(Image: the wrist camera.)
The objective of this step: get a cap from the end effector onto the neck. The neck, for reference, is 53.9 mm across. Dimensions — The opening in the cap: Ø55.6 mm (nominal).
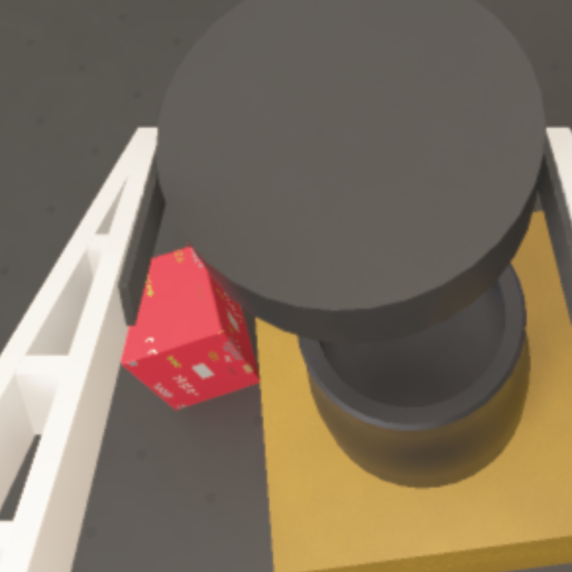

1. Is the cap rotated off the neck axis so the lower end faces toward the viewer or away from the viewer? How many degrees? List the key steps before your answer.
If it were straight, the cap would be seen about 27° from end-on
It's seen about 27° from end-on
Its rear end leans 27 - 27 = 0°
Answer: 0°
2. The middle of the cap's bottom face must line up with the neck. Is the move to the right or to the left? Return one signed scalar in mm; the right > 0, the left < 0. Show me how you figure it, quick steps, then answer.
Lower end at [357, 171], neck at [409, 312]
Gap along the axis ≈ 70.2 mm
Pushed straight on, it lands at [388, 305]
Its miss has a component of 19.3 px to the left
Scale that way ≈ 4.29 px/mm
Offset = 19.3 / 4.29 = 4.5 mm
Answer: 4.5
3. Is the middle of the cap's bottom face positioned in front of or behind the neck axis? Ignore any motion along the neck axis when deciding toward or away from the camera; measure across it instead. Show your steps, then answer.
Lower end at [357, 171], neck at [409, 312]
Gap along the axis ≈ 70.2 mm
Pushed straight on, it lands at [388, 305]
Its miss has a component of 10.4 px away from the viewer
Scale that way ≈ 4.11 px/mm
Offset = 10.4 / 4.11 = 2.5 mm
Answer: behind
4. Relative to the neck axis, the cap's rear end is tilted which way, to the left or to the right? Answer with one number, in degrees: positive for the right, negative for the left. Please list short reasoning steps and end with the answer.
Lower end at [357, 171]
10 mm back along its center line: [351, 143]
If it were straight, that would be at [351, 143]
The difference has a component of 0.0 px to the left
At about 6.25 px/mm, that's 0.0 / 6.25 = 0.0 mm
Its rear end leans asin(0.0 / 10) = 0° that way
Answer: 0
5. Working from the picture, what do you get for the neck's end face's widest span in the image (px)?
222 px
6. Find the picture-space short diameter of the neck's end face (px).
212 px
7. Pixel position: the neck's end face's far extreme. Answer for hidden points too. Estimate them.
[389, 212]
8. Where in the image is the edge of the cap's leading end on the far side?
[330, 29]
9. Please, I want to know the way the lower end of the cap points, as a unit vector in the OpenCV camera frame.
[0.11, 0.45, 0.89]
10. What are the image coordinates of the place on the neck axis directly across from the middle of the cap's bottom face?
[386, 179]
